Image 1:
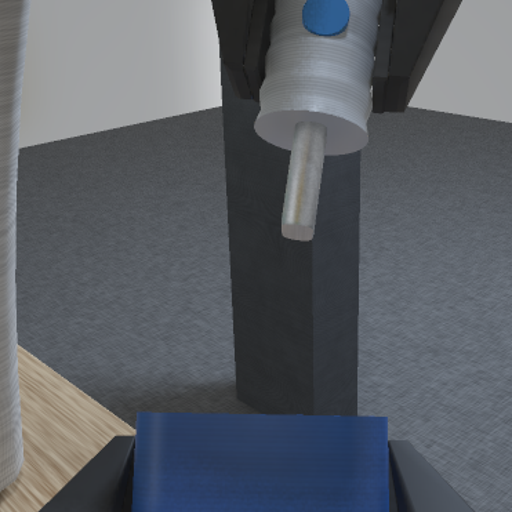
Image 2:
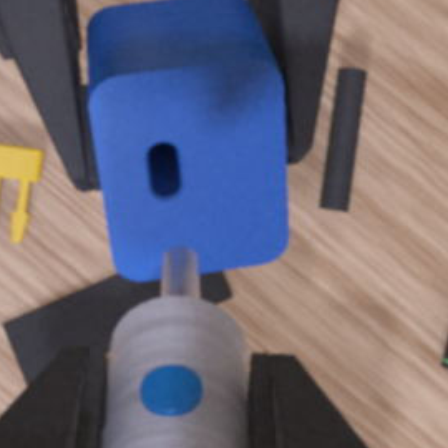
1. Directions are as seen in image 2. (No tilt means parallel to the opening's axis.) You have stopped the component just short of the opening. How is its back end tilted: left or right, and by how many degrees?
Left, 7°

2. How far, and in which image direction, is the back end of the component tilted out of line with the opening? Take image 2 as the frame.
7° to the left

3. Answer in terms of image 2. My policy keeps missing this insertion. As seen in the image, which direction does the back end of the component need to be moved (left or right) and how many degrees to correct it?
Right, 7 degrees

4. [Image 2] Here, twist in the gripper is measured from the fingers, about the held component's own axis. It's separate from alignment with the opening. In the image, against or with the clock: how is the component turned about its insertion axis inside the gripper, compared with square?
against the clock

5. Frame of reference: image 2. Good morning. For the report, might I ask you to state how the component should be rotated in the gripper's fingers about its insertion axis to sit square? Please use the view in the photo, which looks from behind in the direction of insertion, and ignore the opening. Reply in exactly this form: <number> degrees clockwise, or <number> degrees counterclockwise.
4 degrees clockwise
